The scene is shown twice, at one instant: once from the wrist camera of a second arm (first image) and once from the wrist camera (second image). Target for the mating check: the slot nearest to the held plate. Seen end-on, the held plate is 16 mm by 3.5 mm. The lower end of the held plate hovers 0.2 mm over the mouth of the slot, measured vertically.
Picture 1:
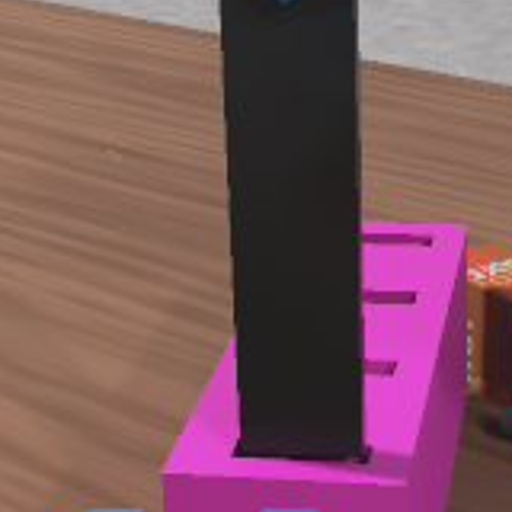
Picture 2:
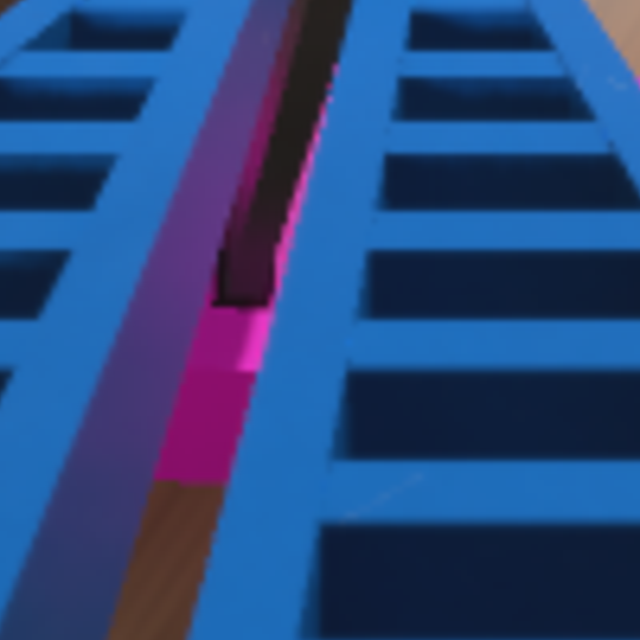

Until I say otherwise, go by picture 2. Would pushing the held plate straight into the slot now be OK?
Yes. It's lined up and straight, so slide it straight in.
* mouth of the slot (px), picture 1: (302, 450)
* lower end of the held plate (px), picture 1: (303, 450)
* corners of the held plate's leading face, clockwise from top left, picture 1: (245, 441), (366, 447), (362, 459), (240, 453)
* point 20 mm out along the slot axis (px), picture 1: (297, 308)
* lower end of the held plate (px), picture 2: (248, 213)
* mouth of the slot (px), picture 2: (250, 212)
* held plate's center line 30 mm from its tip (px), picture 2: (290, 67)
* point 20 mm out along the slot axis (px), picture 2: (275, 119)
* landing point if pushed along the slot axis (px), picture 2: (248, 213)
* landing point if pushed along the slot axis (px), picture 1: (303, 451)

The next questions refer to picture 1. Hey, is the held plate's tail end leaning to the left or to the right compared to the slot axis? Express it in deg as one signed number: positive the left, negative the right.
-0.1

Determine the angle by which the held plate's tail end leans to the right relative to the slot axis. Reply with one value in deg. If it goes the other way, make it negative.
0.1

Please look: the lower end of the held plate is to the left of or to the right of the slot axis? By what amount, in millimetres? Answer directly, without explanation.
right, 0.1 mm
